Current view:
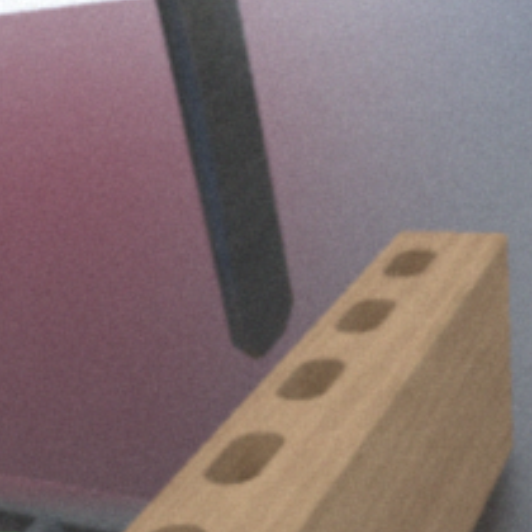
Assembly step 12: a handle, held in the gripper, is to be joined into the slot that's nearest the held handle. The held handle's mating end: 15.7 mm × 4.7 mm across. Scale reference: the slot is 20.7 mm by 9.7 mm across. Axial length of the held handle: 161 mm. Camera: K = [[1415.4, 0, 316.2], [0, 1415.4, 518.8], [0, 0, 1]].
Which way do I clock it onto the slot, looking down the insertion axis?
Counterclockwise
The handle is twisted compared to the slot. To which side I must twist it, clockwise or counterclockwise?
Counterclockwise
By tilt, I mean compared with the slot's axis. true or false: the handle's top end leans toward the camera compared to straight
true
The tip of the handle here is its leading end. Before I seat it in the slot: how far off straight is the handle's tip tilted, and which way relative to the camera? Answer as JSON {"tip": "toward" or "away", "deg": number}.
{"tip": "away", "deg": 12}
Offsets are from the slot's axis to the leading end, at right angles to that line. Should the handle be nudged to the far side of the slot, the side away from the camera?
Yes
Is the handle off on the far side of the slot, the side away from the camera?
No
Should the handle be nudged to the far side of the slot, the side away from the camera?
Yes
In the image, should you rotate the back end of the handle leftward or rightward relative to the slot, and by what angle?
Rightward, 5°
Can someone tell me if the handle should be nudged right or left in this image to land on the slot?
It should be nudged left.
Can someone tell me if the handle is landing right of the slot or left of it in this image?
It's landing right of it.
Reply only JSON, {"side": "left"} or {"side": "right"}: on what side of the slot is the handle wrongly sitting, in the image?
{"side": "right"}
